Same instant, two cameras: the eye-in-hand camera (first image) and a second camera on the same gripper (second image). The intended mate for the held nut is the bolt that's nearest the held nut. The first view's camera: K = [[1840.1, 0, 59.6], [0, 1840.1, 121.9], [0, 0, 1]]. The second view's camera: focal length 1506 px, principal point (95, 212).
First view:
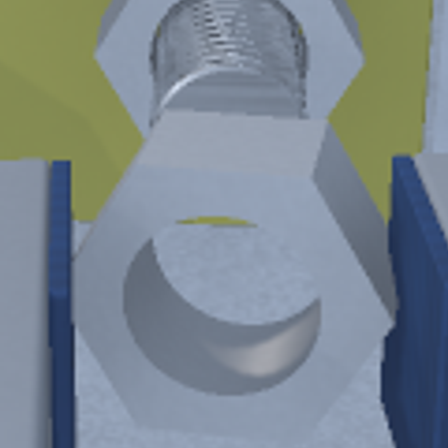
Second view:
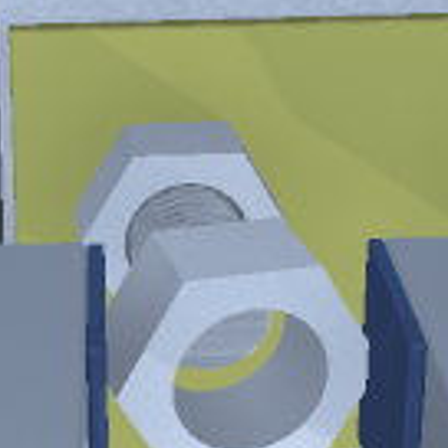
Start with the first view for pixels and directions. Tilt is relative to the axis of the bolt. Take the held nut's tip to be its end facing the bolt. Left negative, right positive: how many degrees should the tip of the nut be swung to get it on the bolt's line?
-9°

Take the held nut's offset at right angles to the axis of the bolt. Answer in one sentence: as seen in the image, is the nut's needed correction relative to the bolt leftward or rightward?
Its needed correction is leftward.

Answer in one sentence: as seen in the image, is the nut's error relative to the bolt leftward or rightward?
Its error is rightward.

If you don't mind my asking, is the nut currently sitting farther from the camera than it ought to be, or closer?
farther

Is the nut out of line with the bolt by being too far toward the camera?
No
